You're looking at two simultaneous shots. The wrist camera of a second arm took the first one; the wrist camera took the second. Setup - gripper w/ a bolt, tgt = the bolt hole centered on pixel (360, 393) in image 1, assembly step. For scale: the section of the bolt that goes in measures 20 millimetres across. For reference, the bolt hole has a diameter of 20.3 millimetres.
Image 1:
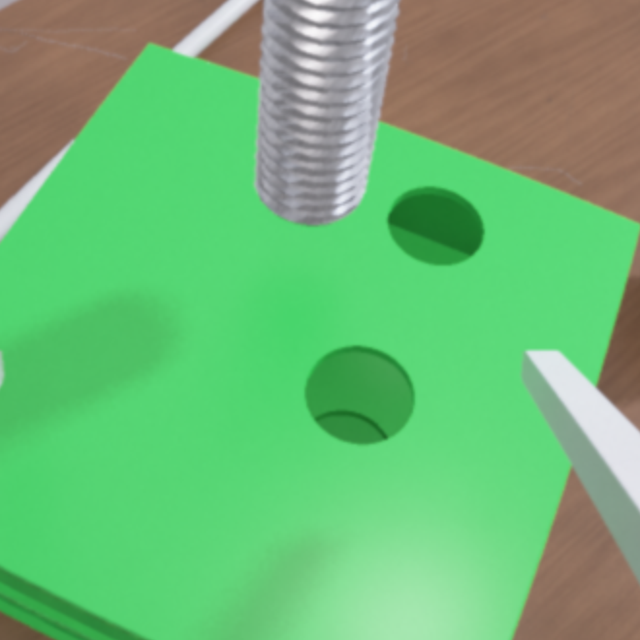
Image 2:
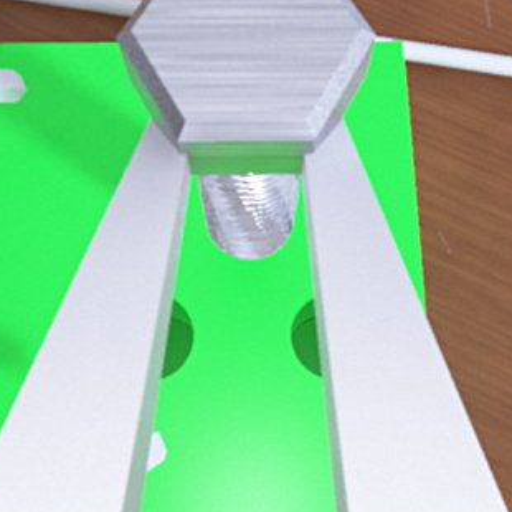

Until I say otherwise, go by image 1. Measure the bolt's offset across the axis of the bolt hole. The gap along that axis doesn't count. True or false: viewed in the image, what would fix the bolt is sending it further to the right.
True

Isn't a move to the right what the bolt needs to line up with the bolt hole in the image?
Yes

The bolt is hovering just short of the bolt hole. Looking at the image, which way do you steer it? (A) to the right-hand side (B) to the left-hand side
A

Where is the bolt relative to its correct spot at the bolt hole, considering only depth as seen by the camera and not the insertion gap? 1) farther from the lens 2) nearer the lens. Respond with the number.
1

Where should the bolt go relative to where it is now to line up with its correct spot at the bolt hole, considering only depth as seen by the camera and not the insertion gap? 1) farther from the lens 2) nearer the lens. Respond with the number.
2
